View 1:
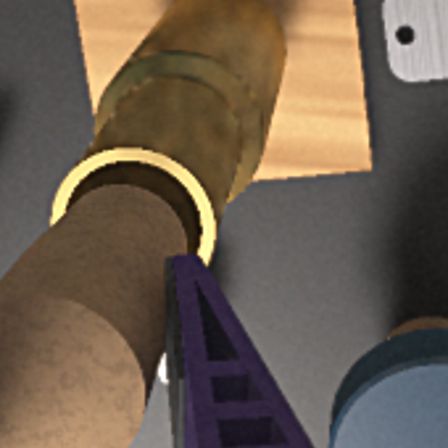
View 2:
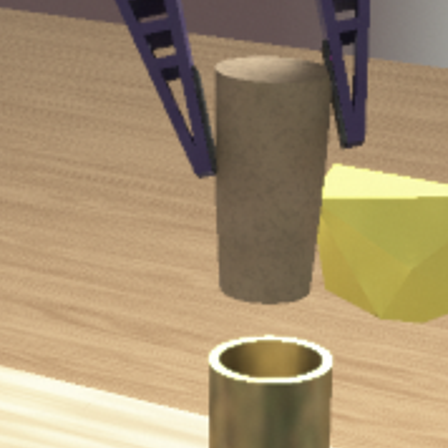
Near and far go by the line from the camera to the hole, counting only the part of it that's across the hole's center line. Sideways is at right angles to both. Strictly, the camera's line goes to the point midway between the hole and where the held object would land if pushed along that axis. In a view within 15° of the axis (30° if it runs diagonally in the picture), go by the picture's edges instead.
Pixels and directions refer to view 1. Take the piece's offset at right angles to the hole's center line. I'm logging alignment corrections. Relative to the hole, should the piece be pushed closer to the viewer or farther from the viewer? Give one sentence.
It should be pushed farther from the viewer.
